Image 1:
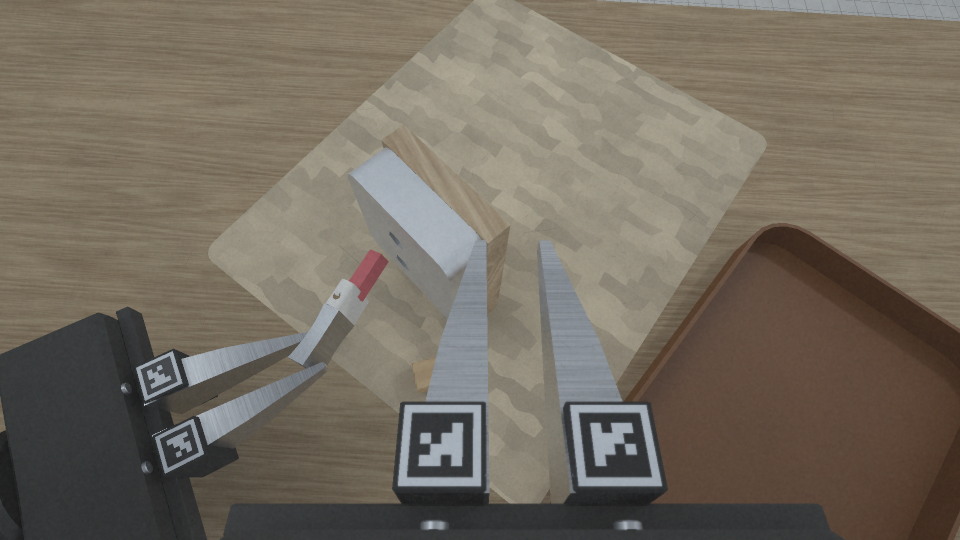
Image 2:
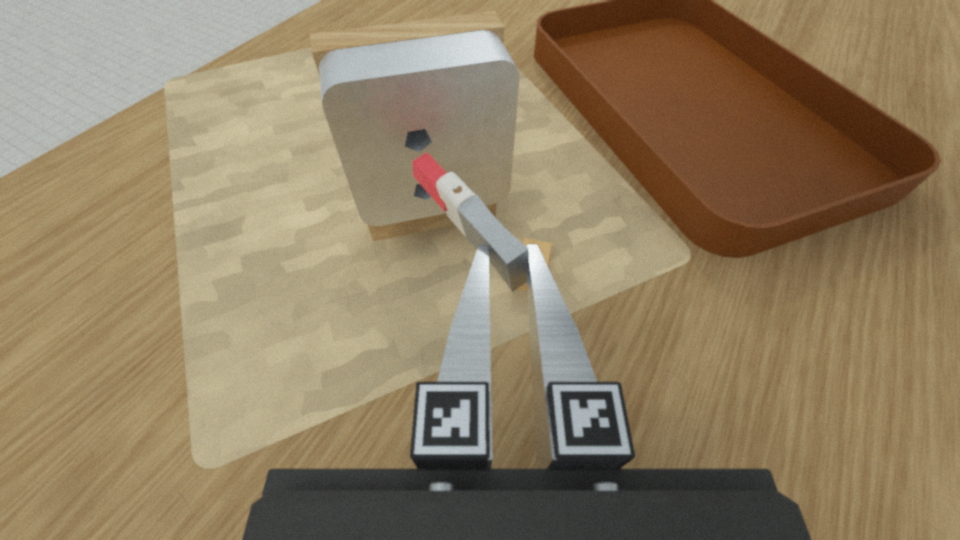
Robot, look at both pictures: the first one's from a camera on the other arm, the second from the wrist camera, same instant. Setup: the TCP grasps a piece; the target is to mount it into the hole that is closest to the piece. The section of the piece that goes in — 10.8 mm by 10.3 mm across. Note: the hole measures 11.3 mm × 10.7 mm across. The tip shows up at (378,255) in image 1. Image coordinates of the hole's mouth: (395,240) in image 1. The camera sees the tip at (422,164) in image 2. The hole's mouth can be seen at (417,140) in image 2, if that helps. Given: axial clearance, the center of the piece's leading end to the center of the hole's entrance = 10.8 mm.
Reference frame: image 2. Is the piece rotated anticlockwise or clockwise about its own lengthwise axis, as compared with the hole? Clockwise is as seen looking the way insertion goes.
Anticlockwise
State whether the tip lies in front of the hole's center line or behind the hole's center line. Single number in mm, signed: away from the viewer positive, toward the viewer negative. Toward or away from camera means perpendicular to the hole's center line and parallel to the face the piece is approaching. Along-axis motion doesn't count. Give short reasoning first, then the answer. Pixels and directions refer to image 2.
Image 2: tip at (422,164), hole at (417,140)
Image 1: tip at (378,255), hole at (395,240)
Let g be the gap along the axis, d the offset away from image 2's camera, and s the offset to the right in image 2
s ≈ -0.8 mm
In image 2 it looks 9.1 mm out along the axis: 0.61 g + 0.79 d = 9.1
In image 1 it looks 11.2 mm out along the axis: 0.98 g + 0.16 d - 0.1 s = 11.2
Solving: g = 10.8 mm, d = 3.2 mm
So: 3.2
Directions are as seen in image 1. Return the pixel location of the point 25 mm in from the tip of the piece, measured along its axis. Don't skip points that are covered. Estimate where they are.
(350,298)
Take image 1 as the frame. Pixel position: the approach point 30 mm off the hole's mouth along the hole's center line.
(346,278)
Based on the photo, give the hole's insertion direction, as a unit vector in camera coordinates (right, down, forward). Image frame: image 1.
[0.73, -0.62, 0.28]
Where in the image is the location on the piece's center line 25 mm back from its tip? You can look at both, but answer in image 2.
(457,202)
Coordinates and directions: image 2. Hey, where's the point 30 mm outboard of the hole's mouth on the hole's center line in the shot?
(432,192)
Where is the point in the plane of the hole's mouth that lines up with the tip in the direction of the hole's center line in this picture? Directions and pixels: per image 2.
(417,147)
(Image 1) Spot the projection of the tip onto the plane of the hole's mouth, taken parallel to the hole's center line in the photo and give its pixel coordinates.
(396,242)
